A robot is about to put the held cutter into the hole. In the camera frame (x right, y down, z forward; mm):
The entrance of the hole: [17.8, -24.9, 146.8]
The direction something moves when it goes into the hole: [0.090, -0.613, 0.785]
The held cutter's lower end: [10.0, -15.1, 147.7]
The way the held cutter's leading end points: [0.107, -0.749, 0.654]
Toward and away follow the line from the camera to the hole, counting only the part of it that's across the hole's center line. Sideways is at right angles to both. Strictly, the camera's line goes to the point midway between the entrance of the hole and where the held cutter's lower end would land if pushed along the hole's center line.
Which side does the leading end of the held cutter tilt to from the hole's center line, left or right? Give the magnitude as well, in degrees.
right, 1 degree
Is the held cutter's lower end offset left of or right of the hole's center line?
left
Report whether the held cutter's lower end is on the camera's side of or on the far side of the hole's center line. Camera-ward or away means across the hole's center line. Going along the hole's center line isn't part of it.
far side
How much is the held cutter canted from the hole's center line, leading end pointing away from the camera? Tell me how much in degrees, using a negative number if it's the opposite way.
-11
